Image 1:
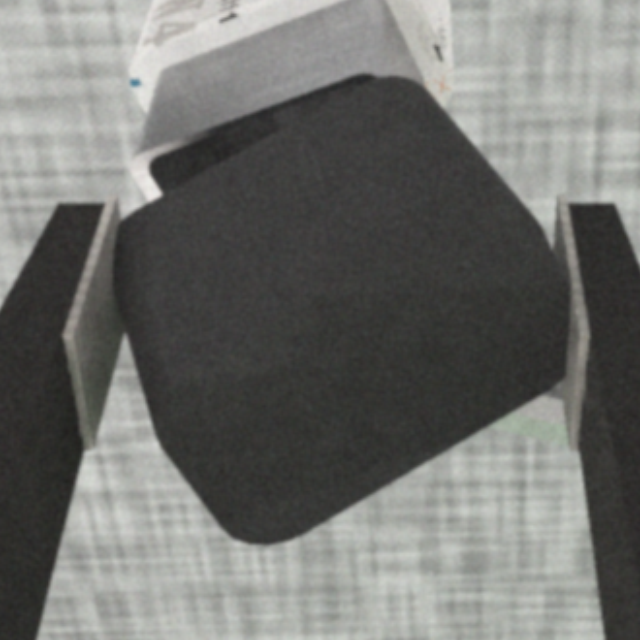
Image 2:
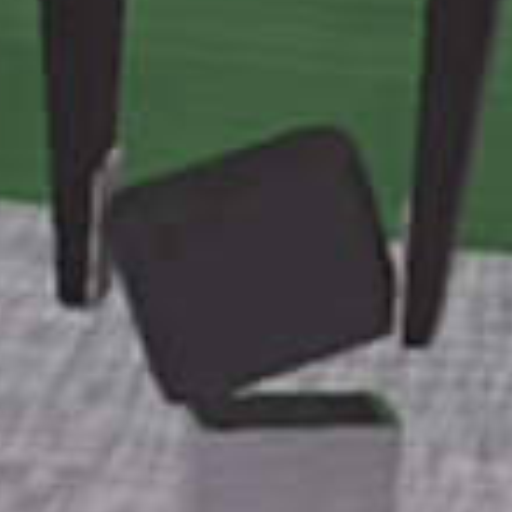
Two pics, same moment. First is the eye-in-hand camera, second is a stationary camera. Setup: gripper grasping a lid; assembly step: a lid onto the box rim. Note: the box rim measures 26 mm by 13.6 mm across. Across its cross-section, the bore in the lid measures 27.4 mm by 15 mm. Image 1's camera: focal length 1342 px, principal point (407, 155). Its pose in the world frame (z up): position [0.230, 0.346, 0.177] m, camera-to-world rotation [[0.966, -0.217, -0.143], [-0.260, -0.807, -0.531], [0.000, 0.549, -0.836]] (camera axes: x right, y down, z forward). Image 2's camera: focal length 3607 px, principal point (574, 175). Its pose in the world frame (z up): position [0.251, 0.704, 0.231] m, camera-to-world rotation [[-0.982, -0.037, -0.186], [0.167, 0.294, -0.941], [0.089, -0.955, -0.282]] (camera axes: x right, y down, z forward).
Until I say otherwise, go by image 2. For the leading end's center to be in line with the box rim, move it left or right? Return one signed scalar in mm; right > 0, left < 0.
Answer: 2
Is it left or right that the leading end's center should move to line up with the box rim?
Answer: right
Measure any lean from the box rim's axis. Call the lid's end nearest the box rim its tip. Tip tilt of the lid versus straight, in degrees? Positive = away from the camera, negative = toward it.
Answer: +2°
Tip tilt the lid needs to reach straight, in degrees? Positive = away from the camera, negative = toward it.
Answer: -2°
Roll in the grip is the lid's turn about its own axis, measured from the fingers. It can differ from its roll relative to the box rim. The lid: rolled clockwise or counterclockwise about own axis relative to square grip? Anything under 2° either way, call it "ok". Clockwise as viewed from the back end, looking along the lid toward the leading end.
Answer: counterclockwise
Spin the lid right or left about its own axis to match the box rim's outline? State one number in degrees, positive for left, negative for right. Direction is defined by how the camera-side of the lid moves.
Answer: -1
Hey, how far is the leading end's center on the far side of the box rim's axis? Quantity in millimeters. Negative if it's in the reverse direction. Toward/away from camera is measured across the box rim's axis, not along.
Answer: 1
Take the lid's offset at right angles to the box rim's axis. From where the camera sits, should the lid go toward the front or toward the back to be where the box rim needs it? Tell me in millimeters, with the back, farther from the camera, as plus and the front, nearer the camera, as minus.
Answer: -1 mm
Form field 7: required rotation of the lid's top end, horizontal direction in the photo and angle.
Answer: Right, 20°
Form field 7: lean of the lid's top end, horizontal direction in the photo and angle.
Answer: Left, 20°
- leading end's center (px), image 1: (297, 226)
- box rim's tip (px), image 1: (278, 171)
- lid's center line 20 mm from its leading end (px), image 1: (366, 354)
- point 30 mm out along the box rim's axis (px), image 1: (247, 392)
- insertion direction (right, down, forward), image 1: [0.00, -0.55, 0.84]
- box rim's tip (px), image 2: (293, 410)
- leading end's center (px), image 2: (280, 347)
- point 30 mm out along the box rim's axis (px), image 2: (309, 182)
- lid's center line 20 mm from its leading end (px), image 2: (235, 202)
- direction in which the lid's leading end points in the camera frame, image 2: [0.26, 0.91, 0.32]
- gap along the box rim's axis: 8 mm
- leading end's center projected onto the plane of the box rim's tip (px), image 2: (276, 406)
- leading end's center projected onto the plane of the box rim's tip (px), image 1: (302, 177)
